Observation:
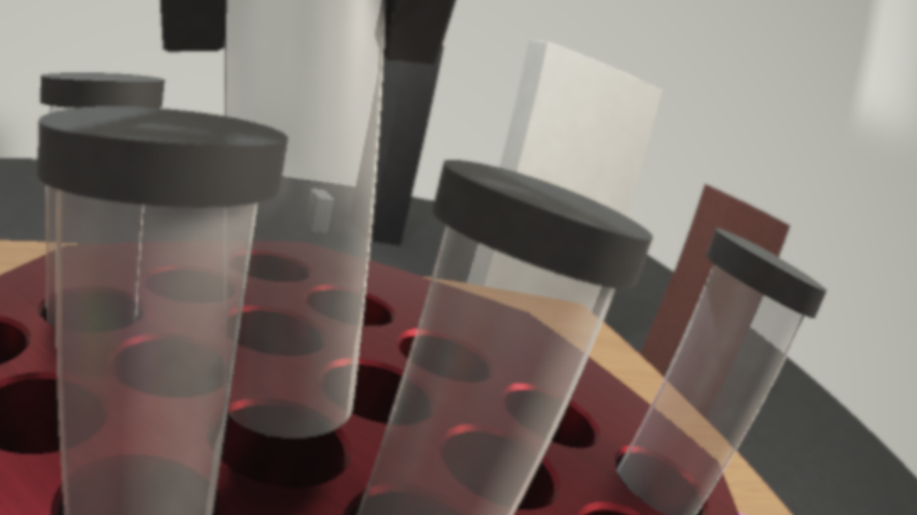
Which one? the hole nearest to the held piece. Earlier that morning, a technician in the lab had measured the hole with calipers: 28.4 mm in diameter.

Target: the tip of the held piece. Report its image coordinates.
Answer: [287, 405]
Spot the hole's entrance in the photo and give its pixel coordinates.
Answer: [280, 438]
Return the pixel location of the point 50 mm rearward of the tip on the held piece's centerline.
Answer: [300, 150]
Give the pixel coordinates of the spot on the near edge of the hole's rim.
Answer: [270, 481]
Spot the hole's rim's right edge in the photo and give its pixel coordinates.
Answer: [346, 453]
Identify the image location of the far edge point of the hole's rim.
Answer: [287, 403]
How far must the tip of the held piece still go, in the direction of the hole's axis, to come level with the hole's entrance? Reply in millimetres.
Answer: 8.5 mm
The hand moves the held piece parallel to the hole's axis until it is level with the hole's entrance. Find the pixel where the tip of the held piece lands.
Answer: [280, 438]
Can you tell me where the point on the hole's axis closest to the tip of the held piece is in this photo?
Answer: [287, 405]
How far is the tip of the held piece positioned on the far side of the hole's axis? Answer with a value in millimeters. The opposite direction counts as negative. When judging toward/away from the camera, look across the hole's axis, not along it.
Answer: 0.0
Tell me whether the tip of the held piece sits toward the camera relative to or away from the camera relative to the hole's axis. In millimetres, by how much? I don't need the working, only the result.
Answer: 0.0 mm
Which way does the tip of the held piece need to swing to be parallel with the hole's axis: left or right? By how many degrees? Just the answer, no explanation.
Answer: left, 7 degrees
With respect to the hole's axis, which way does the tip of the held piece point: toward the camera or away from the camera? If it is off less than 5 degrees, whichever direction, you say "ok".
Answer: ok
